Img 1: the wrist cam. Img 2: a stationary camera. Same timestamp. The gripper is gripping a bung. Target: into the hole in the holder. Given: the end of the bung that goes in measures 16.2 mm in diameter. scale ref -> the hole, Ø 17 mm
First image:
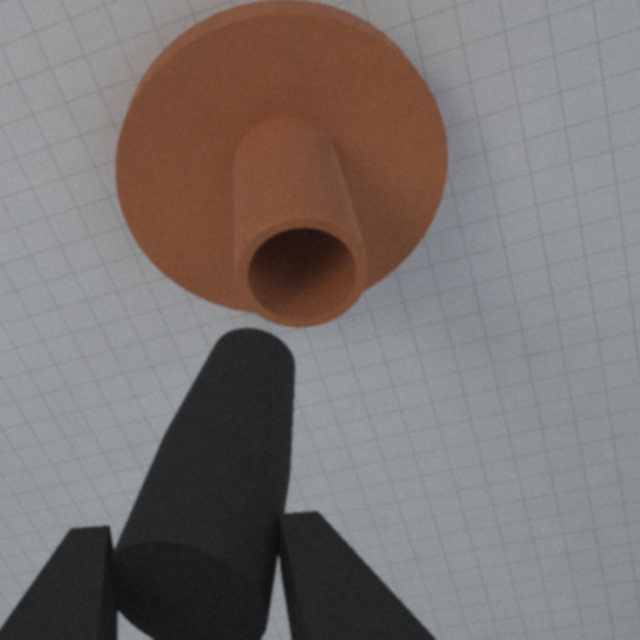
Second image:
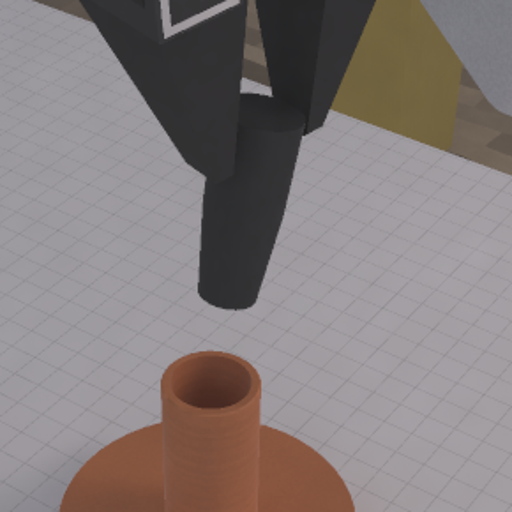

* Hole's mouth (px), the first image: (301, 274)
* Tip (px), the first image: (253, 362)
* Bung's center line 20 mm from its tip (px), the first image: (224, 461)
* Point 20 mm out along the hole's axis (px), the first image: (313, 351)
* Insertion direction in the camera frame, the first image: [0.10, -0.48, 0.87]
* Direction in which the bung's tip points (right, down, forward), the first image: [0.29, -0.48, 0.83]
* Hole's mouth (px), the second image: (211, 381)
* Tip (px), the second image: (227, 294)
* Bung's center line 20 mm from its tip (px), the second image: (243, 206)
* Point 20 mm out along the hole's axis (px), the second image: (210, 305)
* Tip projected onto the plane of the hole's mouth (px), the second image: (226, 354)
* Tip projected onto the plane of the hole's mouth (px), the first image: (250, 301)

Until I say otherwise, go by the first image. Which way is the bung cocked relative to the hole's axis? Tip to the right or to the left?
Right

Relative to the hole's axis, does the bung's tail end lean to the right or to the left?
Left

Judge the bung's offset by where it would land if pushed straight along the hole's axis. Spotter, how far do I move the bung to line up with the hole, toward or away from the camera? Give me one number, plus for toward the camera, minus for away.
+4 mm

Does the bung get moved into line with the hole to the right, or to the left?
right

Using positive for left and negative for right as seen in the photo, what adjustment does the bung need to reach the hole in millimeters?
-8 mm
